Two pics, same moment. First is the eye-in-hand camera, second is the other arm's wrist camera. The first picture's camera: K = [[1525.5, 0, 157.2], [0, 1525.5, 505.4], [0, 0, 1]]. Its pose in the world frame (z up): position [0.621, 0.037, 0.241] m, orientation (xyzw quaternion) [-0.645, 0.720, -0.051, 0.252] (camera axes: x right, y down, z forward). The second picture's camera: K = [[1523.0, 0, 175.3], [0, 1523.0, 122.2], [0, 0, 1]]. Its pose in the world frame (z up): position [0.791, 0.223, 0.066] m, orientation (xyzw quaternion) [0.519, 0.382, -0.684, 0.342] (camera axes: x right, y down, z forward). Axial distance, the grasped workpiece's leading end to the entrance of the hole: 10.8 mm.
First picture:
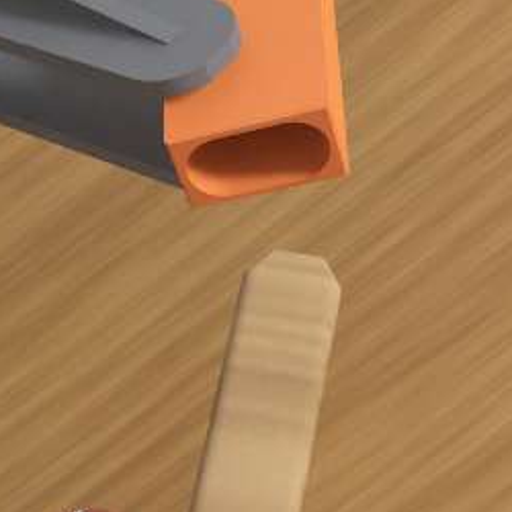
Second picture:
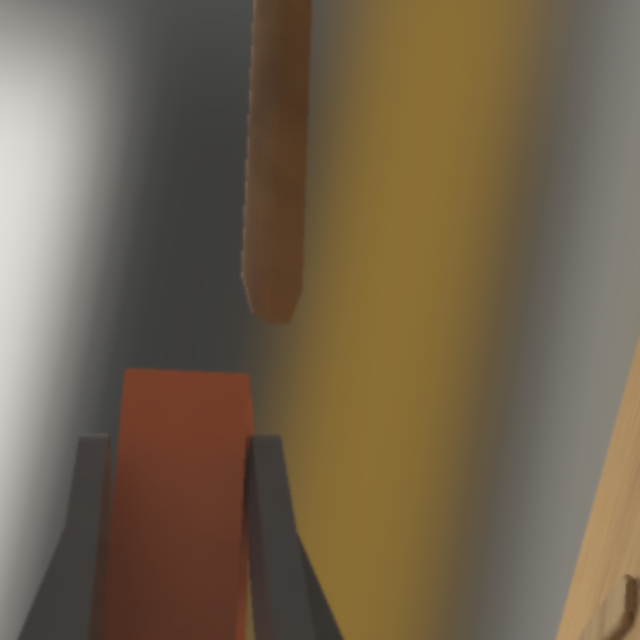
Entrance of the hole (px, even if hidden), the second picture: (193, 402)
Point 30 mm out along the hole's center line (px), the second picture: (210, 151)
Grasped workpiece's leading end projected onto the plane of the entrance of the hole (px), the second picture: (267, 413)
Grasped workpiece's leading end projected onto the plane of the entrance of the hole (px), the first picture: (293, 197)
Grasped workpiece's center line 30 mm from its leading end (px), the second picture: (281, 62)

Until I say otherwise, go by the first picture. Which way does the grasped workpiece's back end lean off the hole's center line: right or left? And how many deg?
Left, 12°

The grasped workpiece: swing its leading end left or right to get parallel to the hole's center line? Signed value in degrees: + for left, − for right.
12
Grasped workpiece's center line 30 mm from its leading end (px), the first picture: (256, 455)
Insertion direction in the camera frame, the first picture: [0.00, -0.83, 0.56]
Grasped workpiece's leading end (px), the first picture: (297, 259)

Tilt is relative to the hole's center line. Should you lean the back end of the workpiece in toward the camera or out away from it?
toward

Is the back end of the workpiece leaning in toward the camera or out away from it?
away
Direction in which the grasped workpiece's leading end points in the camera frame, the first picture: [0.20, -0.85, 0.49]
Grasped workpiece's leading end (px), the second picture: (271, 319)

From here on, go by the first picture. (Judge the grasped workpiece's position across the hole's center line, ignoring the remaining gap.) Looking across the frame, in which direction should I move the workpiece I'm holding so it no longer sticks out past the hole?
To the left.

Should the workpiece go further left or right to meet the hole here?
left
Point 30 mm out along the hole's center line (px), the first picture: (266, 341)
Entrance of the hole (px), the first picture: (257, 160)

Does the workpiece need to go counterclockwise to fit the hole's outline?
Yes

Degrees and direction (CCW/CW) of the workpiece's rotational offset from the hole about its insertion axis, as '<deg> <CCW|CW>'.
18 CW

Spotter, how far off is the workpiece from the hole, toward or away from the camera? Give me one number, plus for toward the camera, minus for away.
-7.1 mm

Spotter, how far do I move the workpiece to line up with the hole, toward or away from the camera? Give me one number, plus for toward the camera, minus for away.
+7.1 mm

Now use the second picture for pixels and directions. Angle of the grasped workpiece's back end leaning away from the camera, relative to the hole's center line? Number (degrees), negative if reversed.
-12
